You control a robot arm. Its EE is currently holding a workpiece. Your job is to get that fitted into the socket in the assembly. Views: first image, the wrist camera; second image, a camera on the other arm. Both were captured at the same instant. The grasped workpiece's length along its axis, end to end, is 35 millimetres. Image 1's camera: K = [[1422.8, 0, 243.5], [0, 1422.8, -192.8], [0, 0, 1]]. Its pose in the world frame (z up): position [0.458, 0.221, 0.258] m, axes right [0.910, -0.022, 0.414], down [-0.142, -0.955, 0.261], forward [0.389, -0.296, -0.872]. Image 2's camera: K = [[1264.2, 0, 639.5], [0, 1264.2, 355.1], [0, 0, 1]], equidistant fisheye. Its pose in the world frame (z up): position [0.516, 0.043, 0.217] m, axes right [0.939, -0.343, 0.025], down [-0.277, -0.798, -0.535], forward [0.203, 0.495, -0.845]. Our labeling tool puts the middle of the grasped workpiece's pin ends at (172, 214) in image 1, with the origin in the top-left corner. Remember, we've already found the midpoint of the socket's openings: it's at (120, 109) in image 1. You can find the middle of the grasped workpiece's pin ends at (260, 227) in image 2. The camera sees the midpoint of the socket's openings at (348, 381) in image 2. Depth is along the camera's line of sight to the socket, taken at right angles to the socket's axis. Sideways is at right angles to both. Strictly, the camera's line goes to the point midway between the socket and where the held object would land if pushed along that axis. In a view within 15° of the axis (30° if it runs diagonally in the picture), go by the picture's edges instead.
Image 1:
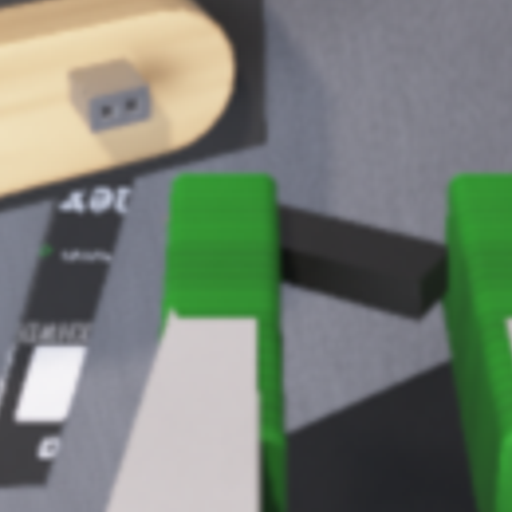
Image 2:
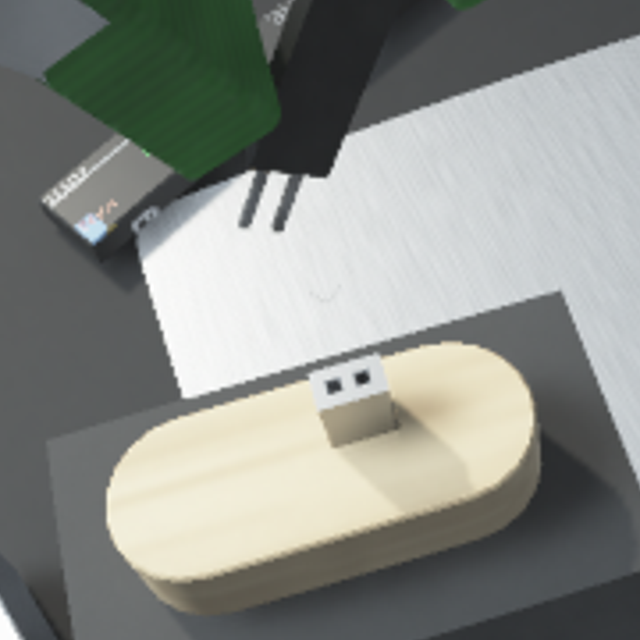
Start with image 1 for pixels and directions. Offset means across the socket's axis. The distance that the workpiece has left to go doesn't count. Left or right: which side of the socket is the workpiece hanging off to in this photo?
left
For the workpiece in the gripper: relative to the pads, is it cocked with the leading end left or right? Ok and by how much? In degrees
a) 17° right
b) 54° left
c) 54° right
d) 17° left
b
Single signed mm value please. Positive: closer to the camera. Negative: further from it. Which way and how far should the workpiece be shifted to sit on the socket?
-3.3
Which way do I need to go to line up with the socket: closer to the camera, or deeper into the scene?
Deeper into the scene.
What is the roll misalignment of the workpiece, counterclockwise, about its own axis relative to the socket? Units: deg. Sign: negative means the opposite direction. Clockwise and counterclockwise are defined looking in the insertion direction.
0
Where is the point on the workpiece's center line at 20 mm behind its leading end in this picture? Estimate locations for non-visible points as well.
(314, 251)
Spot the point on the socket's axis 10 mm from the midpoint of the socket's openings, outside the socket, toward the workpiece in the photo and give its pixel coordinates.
(146, 143)
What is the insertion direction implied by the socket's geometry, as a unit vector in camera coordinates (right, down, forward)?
[-0.41, -0.26, 0.87]
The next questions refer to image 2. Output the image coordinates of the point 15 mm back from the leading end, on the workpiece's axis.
(305, 106)
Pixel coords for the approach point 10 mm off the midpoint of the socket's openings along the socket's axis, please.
(333, 335)
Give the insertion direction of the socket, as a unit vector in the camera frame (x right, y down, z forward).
[-0.02, 0.53, 0.84]
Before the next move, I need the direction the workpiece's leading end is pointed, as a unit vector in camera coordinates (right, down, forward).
[-0.45, 0.70, 0.56]
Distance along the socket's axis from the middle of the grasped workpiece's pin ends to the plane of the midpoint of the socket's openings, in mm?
29.1 mm
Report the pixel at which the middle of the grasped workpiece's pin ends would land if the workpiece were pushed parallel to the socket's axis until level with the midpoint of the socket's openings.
(314, 379)
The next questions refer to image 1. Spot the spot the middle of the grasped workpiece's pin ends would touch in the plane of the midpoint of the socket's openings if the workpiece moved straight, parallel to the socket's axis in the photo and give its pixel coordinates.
(93, 105)
